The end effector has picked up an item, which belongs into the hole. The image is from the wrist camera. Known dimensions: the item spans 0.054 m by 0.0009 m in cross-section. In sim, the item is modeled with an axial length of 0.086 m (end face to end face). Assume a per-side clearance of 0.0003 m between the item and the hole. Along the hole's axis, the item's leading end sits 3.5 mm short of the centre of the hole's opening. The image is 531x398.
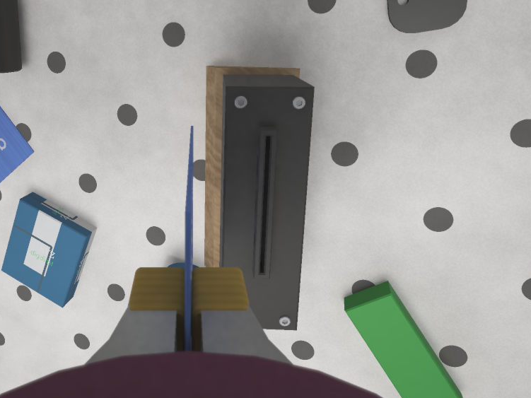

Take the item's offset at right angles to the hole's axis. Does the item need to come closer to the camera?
No.
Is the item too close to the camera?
Yes.
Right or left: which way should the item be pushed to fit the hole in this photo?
It should be pushed to the right.
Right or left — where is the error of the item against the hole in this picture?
Left
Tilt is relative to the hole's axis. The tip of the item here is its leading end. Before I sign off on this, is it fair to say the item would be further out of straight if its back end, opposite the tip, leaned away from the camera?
No
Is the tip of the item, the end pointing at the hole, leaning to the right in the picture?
No
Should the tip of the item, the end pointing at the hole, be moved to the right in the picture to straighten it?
Yes
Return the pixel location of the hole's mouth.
(265, 207)
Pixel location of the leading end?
(191, 199)
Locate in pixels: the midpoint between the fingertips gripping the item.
(188, 301)
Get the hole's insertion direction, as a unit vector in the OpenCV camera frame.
[0.06, -0.24, 0.97]
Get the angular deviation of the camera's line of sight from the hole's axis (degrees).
25°
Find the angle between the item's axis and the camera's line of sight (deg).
19°
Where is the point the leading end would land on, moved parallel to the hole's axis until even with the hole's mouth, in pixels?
(192, 195)
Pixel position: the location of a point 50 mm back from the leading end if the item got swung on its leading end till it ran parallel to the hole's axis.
(181, 277)
